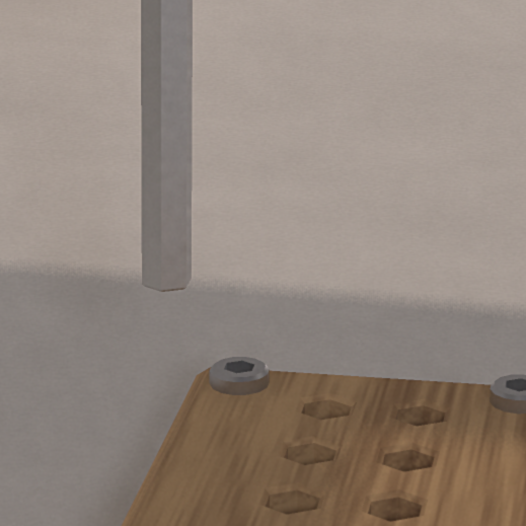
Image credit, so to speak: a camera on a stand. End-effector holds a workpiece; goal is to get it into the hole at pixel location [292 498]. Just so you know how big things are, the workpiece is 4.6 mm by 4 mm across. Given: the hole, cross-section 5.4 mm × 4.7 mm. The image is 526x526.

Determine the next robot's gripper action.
Shift the workpiece 11.0 mm to the right and 3.8 mm nearer to the camera. Then push it straight in.
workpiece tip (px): (166, 284)
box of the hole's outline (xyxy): [265, 485, 319, 511]
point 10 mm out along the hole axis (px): (292, 397)
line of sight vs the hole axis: 63°
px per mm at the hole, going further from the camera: 5.0
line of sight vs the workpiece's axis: 69°
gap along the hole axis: 19.4 mm
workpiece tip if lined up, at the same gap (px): (292, 299)
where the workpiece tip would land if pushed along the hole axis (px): (170, 481)
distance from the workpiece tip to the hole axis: 11.7 mm
